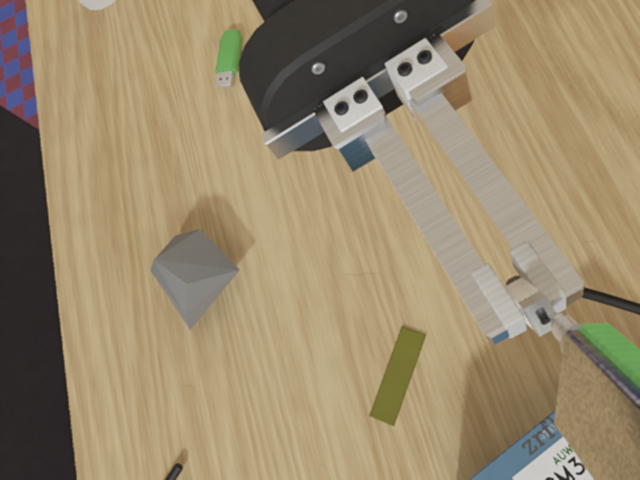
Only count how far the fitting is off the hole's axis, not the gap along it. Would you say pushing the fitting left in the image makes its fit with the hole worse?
No
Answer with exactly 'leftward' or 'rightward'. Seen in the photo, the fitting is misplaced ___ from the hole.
rightward
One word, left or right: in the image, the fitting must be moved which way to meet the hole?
left
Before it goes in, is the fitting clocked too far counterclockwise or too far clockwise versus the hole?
clockwise
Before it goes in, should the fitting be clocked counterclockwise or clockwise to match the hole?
counterclockwise
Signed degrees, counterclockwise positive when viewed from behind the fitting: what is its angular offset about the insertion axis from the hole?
-7.1
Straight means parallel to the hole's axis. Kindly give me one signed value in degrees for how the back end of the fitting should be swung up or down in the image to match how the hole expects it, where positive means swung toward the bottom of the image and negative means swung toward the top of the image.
-7.5°
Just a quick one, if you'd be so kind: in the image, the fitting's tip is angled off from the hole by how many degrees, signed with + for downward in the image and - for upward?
-7.5°
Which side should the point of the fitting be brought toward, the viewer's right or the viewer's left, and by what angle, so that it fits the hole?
The viewer's right, 4.8°
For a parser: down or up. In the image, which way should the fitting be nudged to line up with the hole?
down
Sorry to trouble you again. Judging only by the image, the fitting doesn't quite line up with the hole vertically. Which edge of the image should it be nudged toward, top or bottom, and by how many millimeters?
Bottom, 0.8 mm
